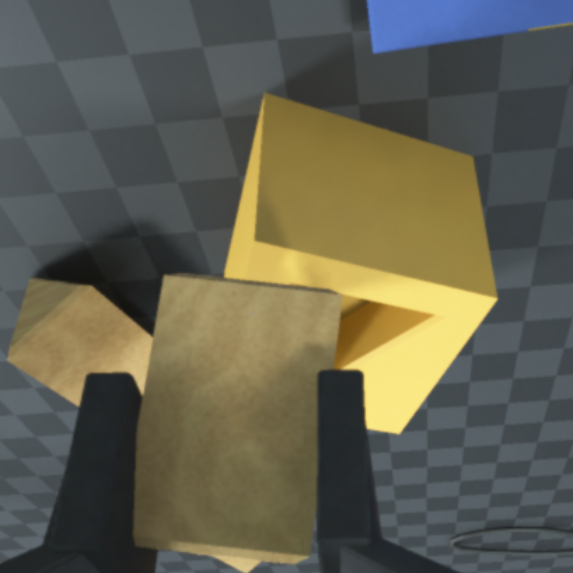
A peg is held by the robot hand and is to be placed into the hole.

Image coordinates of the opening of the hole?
(355,330)
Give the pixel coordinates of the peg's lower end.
(262,298)
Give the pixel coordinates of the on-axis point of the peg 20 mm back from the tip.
(243,424)
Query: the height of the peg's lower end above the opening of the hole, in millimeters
10.0 mm
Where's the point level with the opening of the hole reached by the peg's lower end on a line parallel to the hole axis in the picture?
(264,252)
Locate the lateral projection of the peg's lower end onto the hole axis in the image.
(357,373)
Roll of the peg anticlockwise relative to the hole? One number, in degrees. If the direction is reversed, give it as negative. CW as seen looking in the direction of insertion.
18
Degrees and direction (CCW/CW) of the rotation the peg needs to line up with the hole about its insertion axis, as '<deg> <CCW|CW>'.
18 CW
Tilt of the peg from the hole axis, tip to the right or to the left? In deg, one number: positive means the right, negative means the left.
7
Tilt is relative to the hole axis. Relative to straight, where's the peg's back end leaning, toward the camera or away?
It's leaning away from the camera.
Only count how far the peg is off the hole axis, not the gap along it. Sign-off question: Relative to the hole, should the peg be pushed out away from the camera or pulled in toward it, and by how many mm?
Out away from the camera, 18.4 mm
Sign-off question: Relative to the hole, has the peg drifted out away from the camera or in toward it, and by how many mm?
In toward the camera, 18.4 mm
